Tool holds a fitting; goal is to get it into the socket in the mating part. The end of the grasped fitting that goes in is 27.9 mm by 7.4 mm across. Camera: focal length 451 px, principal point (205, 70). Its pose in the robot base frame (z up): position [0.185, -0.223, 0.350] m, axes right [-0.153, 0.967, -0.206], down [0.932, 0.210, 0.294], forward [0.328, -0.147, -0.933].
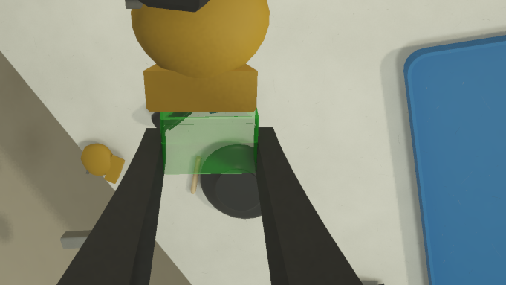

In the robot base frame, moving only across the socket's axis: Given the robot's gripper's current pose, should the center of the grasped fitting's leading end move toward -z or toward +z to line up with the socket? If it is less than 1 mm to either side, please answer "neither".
-z
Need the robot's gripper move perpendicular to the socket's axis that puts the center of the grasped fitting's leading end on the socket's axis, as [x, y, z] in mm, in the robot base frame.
[-4.4, -6.5, -36.3]
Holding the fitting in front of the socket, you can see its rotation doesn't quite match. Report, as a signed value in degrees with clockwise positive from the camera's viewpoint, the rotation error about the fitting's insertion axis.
+2 degrees
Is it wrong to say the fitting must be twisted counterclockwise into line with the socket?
No
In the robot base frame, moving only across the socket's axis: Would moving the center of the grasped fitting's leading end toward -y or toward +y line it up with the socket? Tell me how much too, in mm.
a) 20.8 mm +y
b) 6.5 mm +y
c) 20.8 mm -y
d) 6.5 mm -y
d
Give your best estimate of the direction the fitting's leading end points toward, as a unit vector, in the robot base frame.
[0.98, 0.15, -0.12]
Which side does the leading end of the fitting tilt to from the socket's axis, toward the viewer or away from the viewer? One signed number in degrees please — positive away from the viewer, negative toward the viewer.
-1
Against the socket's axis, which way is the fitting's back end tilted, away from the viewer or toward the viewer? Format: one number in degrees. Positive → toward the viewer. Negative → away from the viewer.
-1
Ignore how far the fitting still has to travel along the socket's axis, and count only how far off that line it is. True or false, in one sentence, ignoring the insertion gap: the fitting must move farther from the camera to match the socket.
True, it must move farther from the camera.
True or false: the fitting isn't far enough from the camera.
True
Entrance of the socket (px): (209, 109)
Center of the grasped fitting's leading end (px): (201, 105)
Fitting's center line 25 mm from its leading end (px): (199, 12)
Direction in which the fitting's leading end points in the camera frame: [0.02, 0.91, 0.41]
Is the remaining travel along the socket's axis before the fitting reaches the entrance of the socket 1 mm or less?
No
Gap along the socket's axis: 23.3 mm
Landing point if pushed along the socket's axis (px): (203, 176)
